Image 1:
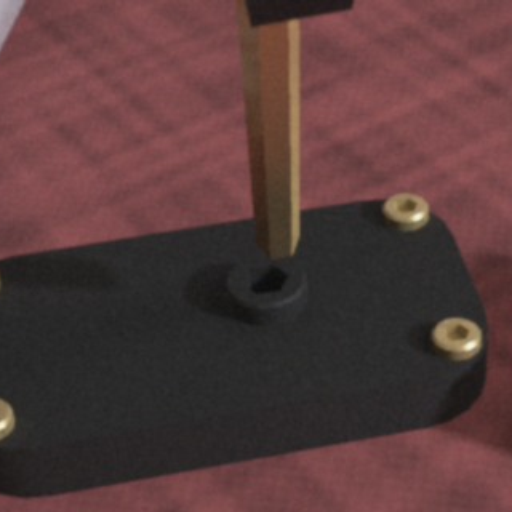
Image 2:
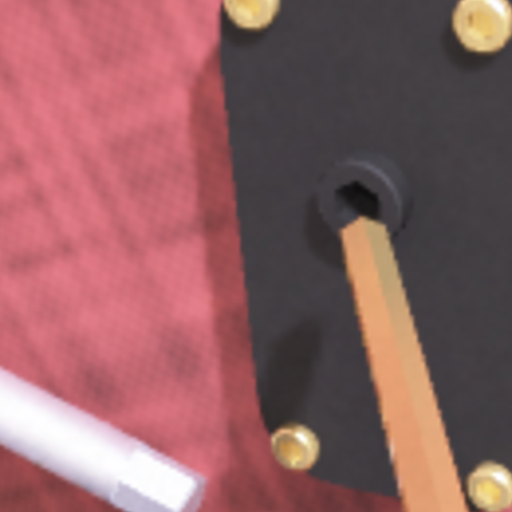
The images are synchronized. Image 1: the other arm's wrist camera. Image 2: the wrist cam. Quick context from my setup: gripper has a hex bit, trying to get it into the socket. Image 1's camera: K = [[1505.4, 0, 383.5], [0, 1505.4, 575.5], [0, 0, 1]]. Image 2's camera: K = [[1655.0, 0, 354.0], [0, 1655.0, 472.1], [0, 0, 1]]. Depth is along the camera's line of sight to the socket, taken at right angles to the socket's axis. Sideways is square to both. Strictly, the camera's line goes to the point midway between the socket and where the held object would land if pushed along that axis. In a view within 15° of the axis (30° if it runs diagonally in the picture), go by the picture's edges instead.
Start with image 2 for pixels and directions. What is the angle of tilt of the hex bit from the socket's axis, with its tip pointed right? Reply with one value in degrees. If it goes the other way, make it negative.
-24.5
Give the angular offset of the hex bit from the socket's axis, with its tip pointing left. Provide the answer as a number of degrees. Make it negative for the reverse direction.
24.5
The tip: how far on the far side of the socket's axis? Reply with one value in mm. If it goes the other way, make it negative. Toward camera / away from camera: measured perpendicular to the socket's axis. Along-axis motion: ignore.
-5
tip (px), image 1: [277, 240]
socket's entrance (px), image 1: [265, 279]
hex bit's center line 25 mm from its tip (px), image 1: [274, 155]
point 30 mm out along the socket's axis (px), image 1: [244, 78]
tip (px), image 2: [363, 238]
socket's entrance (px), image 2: [357, 205]
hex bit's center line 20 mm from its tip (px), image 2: [388, 332]
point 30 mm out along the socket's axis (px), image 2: [236, 325]
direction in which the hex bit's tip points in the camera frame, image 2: [-0.12, -0.59, 0.80]
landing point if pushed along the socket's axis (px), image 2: [400, 200]
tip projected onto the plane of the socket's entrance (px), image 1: [283, 303]
